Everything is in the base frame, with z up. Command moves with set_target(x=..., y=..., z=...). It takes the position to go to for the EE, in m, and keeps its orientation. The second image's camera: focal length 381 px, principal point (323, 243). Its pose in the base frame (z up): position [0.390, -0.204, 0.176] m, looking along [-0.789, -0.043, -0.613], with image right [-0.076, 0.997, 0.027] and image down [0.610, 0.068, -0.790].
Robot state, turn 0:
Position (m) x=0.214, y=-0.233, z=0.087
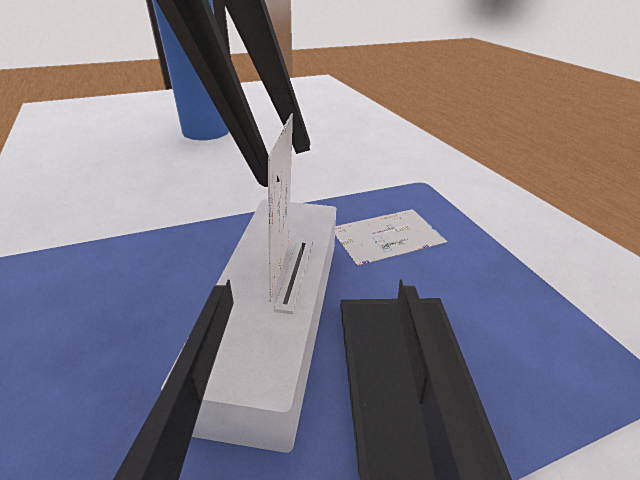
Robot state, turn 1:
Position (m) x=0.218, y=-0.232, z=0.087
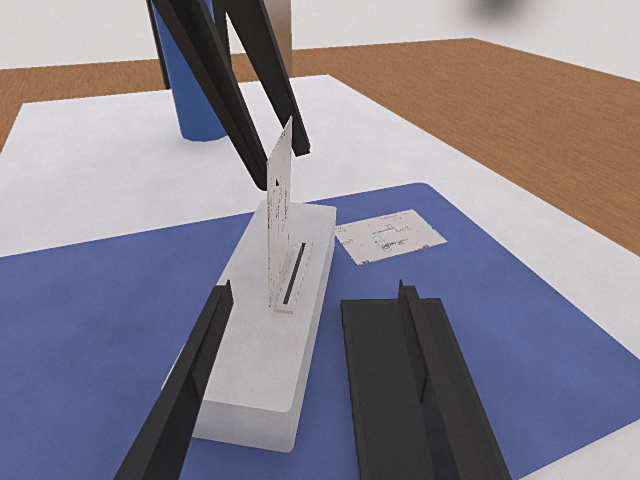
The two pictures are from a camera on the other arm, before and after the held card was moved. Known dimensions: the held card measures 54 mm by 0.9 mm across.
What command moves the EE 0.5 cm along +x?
set_target(x=0.223, y=-0.232, z=0.087)
